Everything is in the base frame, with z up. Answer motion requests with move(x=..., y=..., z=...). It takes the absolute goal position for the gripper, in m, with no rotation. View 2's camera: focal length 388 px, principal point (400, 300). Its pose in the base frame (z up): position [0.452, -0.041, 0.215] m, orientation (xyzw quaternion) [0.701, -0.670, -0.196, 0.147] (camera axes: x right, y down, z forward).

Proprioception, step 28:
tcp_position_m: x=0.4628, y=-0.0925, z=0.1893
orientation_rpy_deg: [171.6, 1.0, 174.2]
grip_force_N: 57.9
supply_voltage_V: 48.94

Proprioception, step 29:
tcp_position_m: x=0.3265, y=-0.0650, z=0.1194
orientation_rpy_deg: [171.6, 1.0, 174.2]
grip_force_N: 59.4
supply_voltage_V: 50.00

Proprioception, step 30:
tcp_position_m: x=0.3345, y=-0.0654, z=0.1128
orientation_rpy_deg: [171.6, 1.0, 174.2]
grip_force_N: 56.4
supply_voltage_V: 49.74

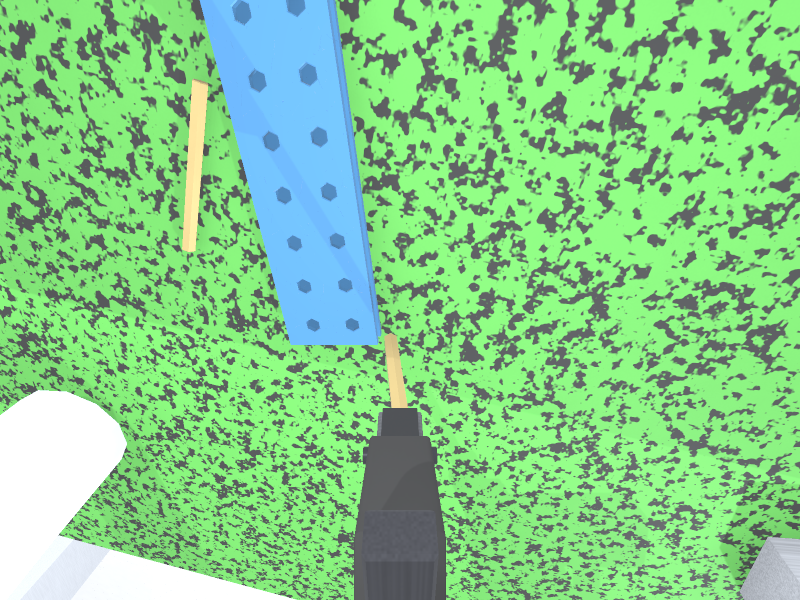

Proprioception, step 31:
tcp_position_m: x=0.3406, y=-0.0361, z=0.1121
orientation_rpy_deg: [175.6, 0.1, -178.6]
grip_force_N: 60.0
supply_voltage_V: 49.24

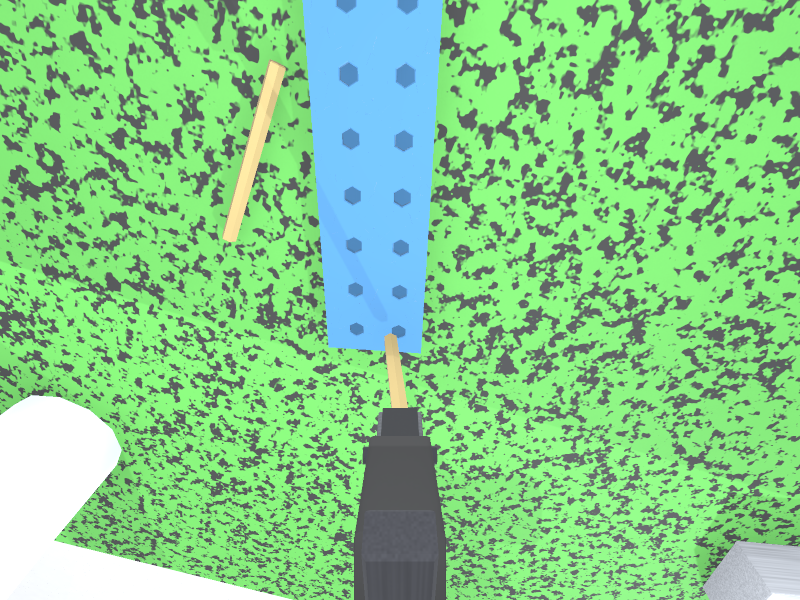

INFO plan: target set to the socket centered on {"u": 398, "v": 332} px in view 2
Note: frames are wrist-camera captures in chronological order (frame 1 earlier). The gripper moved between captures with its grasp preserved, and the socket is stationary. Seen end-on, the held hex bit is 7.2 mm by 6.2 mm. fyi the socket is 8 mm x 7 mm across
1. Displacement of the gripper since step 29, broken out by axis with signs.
x=0.0141, y=0.0289, z=-0.0073

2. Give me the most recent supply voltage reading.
49.24 V

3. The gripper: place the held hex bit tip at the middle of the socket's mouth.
move(x=0.3411, y=-0.0397, z=0.1065)
